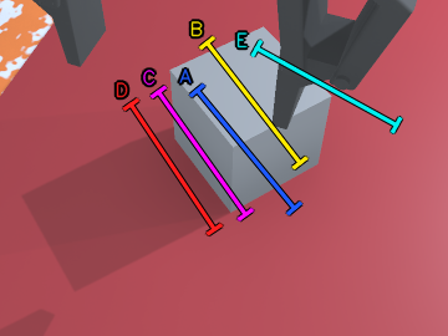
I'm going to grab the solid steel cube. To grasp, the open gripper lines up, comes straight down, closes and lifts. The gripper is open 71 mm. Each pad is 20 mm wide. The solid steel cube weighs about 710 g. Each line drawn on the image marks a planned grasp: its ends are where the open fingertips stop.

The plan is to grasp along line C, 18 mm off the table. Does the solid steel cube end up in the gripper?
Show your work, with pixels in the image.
Open fingertips: [158, 92] and [245, 214]
Way in: clear.
The fingers overlap it by 27 mm from their tips.
Width at the pads: 45 mm
Once gripped, the pads press on it head-on.
Weight: about 710 g
Center of mass: [247, 119], 20 mm horizontally from the middle of where it's gripped
The pads can hold that.
Answer: Yes.
